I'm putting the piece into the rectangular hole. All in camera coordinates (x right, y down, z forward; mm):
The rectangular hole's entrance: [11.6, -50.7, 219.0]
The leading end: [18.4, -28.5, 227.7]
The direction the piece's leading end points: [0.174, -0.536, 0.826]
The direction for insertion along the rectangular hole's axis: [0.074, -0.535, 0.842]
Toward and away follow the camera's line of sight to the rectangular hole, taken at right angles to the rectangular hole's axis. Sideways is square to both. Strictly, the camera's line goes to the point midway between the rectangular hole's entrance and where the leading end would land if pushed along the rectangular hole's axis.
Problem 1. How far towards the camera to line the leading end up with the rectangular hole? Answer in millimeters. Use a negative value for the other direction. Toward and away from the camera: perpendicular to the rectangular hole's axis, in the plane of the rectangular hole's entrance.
23.4
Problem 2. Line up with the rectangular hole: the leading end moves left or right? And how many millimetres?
Left, 7.3 mm
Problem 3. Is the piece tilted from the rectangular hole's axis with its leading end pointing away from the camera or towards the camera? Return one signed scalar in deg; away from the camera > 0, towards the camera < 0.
-1
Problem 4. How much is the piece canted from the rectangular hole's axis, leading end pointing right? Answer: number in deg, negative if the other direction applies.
6
